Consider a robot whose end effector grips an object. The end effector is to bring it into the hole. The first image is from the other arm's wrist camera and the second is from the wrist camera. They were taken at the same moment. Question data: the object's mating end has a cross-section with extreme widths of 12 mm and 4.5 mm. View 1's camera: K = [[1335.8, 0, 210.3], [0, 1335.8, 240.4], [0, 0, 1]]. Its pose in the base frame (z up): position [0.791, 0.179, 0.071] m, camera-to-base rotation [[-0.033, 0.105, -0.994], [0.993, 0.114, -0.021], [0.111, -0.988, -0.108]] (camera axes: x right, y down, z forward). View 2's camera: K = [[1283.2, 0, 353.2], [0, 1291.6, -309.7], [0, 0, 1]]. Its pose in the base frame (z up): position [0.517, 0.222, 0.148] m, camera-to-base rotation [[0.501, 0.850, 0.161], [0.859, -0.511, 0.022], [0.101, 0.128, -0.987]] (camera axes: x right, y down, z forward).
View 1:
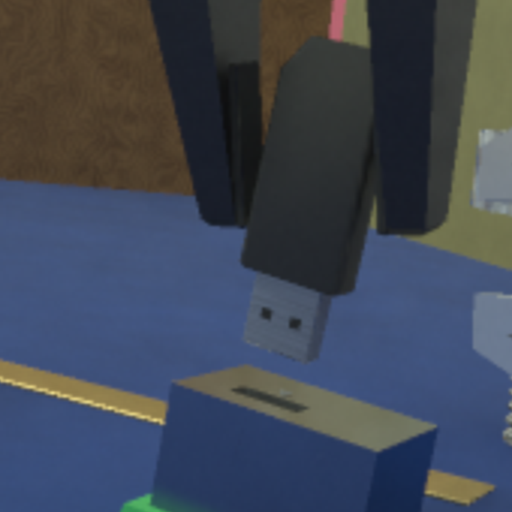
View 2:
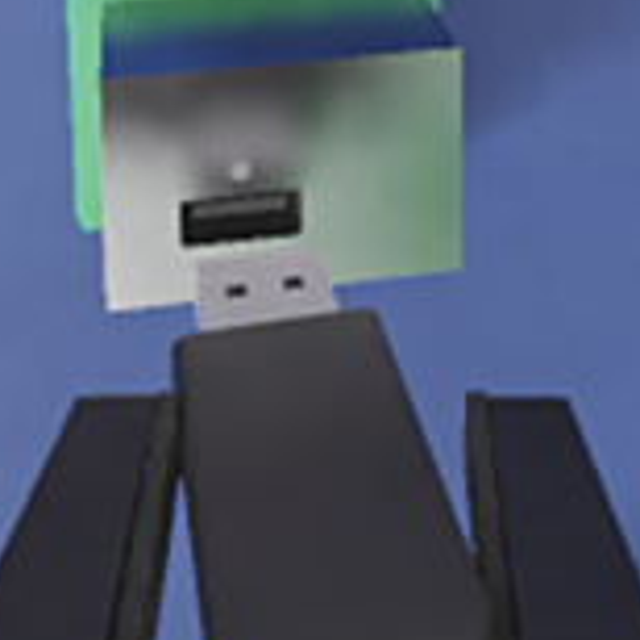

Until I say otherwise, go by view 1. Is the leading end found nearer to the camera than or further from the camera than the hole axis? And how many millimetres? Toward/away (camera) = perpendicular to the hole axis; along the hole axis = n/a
1.1 mm nearer
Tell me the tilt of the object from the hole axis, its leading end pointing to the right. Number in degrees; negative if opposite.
-2
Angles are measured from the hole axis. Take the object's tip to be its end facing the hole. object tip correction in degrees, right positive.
2
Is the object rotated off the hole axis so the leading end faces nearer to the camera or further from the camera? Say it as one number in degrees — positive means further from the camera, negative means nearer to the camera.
+3
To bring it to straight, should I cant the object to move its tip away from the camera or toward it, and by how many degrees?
Tip toward the camera, 3°
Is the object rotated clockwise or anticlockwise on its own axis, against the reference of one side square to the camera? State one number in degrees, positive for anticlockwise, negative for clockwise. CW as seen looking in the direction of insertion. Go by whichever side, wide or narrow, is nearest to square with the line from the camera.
-26
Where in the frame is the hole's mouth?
[269, 399]
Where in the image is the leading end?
[279, 350]
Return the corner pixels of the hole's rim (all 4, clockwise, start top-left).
[228, 390], [244, 386], [311, 408], [296, 412]
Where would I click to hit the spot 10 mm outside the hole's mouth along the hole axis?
[280, 339]
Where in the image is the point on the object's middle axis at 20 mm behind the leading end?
[306, 230]
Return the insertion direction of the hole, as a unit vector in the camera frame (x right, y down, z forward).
[-0.18, 0.97, 0.15]
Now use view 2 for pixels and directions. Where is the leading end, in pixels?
[256, 273]
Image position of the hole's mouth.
[241, 218]
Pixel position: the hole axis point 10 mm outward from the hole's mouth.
[251, 274]
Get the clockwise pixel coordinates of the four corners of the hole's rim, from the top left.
[178, 201], [302, 188], [303, 235], [179, 249]
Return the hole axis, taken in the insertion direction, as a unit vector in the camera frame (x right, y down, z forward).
[-0.18, -0.13, 0.98]
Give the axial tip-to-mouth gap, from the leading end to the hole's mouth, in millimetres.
8.5
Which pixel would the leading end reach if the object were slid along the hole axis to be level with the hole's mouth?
[247, 226]
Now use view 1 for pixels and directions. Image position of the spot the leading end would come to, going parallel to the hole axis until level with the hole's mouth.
[270, 401]
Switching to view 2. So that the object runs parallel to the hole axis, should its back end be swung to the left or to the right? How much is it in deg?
2° left
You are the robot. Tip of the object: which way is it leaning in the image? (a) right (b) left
b
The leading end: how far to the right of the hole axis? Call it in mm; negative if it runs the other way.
+0.5
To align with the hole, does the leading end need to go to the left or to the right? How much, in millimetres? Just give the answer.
0.5 mm left
